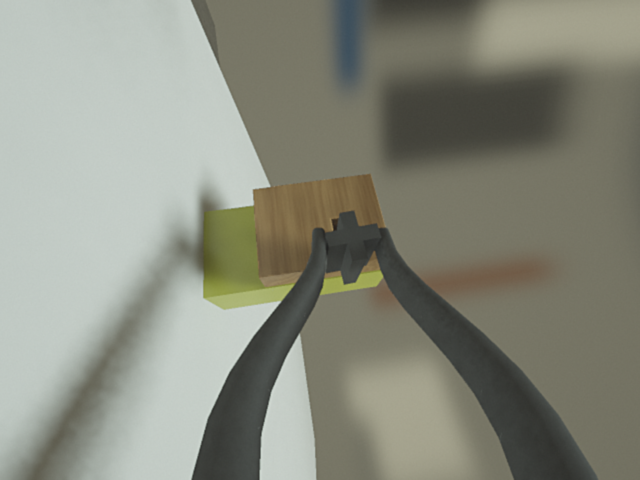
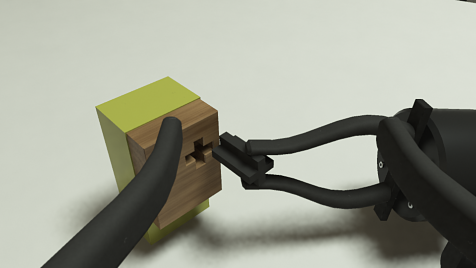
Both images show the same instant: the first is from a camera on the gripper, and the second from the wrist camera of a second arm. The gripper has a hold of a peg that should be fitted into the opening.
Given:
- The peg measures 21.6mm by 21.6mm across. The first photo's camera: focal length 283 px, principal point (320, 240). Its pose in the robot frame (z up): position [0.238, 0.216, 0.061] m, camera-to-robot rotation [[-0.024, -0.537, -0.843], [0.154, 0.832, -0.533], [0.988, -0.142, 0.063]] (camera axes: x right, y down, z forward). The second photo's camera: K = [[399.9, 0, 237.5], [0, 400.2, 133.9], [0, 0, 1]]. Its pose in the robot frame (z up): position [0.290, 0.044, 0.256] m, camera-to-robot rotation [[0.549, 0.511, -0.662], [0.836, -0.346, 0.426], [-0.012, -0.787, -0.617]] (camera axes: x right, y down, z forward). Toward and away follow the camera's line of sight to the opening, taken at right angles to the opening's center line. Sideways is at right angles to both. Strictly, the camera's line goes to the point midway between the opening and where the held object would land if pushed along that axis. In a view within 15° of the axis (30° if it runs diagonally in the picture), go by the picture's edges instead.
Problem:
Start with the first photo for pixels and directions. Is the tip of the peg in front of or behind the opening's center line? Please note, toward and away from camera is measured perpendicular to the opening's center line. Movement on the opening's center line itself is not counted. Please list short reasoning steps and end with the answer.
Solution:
The first photo: tip at (344, 263), opening at (340, 235)
The second photo: tip at (224, 145), opening at (200, 153)
Let g be the gap along the axis, d the offset away from the first photo's camera, and s the offset to the right in the first photo
s ≈ 5.0 mm
In the first photo it looks -14.3 mm out along the axis: 0.42 g + 0.91 d - 0.03 s = -14.3
In the second photo it looks 9.7 mm out along the axis: 0.78 g - 0.51 d - 0.36 s = 9.7
Solving: g = 3.5 mm, d = -17.2 mm
Final answer: In front
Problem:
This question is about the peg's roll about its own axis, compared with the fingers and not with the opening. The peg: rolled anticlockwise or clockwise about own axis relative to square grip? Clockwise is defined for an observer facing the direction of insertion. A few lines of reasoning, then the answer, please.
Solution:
Across its tip, its midline runs from (324, 267) to (364, 260)
Square in the fingers, that would run from (323, 263) to (365, 264)
So it's rolled about 12° anticlockwise
Final answer: Anticlockwise
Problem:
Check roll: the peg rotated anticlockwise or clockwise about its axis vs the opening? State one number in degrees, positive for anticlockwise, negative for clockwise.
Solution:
3
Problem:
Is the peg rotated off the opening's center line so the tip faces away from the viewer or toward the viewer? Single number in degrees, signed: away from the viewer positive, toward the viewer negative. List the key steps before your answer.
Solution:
If it were straight, the peg would be seen about 19° from end-on
It's seen about 19° from end-on
Its rear end leans 19 - 19 = 0°
Final answer: 0
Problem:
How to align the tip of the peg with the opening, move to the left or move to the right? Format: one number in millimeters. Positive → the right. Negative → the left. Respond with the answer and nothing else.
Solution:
-5.0
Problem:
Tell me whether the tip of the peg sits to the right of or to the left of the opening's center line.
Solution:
Right
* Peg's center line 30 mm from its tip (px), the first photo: (351, 241)
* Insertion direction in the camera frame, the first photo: [0.00, 0.40, 0.92]
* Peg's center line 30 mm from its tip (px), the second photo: (254, 167)
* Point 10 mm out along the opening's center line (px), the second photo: (209, 160)
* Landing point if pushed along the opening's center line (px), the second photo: (220, 143)
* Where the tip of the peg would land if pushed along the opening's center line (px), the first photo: (344, 266)
